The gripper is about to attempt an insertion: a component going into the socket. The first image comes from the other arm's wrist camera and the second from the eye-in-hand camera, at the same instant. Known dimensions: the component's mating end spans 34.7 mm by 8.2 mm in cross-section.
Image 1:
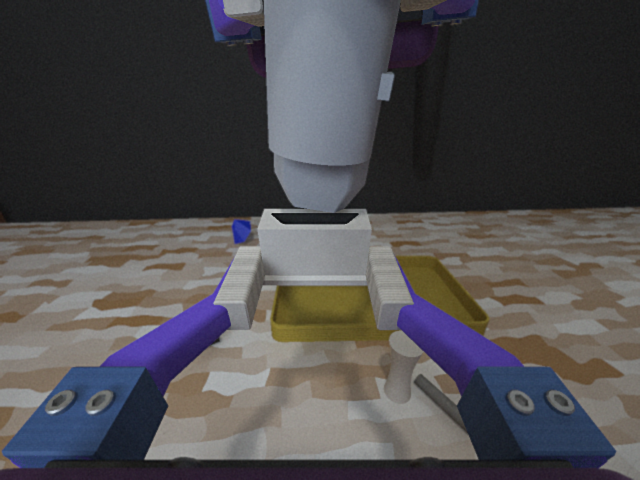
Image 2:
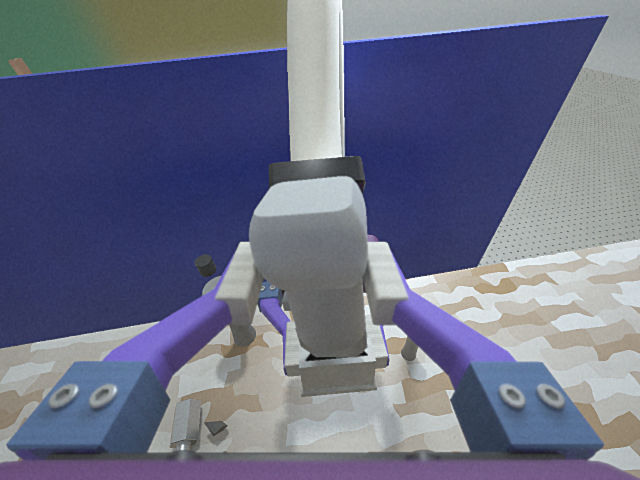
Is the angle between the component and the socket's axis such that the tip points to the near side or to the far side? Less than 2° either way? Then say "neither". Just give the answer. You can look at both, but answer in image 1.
neither
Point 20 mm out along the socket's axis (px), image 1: [314, 168]
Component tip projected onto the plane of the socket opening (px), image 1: [315, 214]
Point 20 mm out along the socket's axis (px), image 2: [334, 328]
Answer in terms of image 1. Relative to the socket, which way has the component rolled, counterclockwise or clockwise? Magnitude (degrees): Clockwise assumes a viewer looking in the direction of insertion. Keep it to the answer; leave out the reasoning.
10° clockwise
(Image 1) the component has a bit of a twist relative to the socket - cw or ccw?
cw
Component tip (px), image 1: [315, 206]
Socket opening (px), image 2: [336, 351]
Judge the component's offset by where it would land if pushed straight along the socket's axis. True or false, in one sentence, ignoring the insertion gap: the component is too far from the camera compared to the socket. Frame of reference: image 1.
True, it is too far from the camera.
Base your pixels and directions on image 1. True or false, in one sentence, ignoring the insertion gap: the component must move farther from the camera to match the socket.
False, it must not move farther from the camera.
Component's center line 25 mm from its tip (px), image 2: [330, 322]
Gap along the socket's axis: 3.6 mm
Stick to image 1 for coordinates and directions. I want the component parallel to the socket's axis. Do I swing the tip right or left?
Right
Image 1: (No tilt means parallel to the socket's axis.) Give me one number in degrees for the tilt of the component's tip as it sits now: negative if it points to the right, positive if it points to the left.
+4°
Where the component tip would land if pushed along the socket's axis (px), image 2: [336, 356]
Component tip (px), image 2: [336, 352]
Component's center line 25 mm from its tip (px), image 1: [320, 140]
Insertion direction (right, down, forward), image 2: [0.07, 0.84, 0.54]
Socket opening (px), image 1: [314, 218]
